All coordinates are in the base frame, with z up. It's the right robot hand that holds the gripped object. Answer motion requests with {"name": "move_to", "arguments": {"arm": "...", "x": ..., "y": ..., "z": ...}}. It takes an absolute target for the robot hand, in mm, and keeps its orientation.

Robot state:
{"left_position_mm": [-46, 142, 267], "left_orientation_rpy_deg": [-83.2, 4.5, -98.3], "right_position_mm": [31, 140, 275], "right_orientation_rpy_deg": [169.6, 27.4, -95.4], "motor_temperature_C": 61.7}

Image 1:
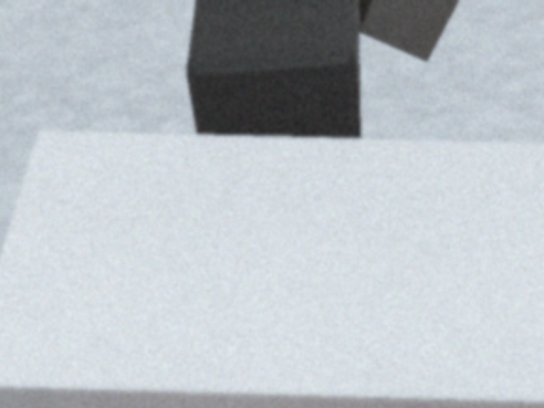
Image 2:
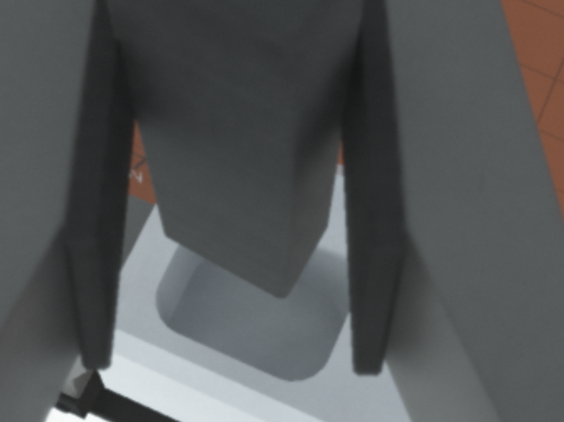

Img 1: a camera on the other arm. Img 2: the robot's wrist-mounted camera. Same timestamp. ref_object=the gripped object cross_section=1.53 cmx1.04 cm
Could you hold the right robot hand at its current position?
{"name": "move_to", "arguments": {"arm": "right", "x": 31, "y": 140, "z": 275}}
